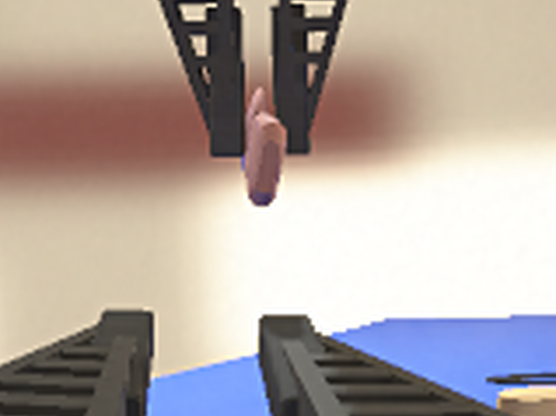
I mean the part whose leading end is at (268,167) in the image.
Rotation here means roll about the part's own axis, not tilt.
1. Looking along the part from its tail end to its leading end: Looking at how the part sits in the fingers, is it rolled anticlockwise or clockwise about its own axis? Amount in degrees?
12° anticlockwise
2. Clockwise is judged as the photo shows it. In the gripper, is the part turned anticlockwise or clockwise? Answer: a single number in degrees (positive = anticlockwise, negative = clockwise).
-12
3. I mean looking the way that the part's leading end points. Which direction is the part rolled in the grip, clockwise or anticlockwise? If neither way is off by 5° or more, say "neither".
Anticlockwise
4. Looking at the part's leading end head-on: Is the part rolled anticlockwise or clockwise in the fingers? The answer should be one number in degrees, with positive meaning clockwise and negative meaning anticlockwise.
12
